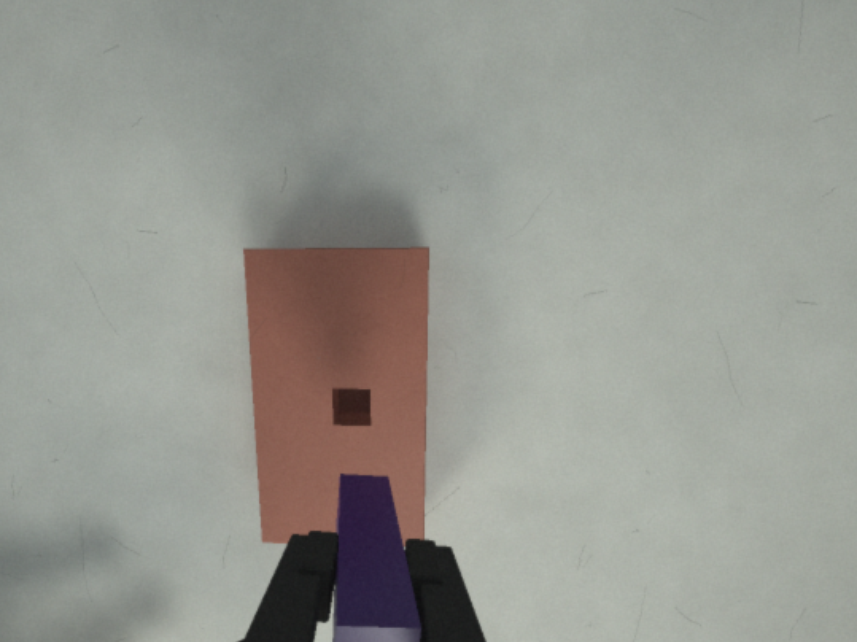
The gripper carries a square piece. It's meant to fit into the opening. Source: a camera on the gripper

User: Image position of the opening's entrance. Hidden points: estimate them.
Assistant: [351, 407]
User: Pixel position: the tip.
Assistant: [362, 497]
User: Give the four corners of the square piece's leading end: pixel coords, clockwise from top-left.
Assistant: [340, 473], [388, 476], [384, 520], [336, 518]
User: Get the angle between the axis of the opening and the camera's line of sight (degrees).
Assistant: 18
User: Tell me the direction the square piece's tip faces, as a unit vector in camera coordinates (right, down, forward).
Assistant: [-0.07, -0.20, 0.98]
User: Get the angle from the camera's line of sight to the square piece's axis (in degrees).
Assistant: 26
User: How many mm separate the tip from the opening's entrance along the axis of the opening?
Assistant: 44.1 mm
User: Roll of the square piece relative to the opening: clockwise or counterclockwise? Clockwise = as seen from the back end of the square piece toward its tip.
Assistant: clockwise
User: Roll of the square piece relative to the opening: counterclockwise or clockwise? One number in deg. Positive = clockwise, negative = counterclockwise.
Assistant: 5
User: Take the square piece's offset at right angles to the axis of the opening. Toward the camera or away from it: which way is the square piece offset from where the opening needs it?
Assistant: Away
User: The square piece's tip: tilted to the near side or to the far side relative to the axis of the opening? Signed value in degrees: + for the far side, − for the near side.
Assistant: 3
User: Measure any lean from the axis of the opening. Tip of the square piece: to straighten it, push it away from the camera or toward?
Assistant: Toward
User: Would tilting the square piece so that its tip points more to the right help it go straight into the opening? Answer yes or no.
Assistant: yes
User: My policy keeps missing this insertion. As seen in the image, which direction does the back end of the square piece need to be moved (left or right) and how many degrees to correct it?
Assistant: Left, 6 degrees
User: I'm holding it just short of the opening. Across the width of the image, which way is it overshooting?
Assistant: To the right.
